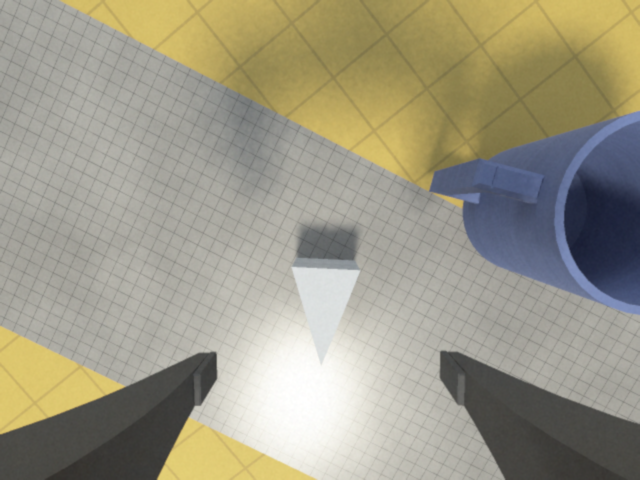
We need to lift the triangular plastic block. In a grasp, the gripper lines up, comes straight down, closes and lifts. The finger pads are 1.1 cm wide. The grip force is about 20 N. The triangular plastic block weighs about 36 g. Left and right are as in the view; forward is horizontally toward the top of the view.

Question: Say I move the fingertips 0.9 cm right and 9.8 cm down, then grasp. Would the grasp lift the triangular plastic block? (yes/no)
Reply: yes

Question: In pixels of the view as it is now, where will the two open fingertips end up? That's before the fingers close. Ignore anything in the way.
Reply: (274, 299) and (407, 299)

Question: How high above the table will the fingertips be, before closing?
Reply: 1.4 cm

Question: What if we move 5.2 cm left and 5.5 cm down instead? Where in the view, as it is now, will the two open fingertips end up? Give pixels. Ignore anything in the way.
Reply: (145, 320) and (305, 319)

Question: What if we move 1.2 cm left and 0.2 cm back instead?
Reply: (185, 370) and (407, 369)

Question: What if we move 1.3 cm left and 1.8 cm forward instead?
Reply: (180, 316) and (404, 315)

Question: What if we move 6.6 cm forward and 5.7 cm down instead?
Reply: (244, 191) and (409, 190)

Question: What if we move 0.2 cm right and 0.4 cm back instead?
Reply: (224, 375) and (445, 374)

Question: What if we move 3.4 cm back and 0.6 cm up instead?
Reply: (214, 461) and (442, 461)

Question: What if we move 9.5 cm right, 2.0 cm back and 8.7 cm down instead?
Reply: (417, 338) and (556, 337)

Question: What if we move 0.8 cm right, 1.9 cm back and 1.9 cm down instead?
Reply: (250, 391) and (445, 391)
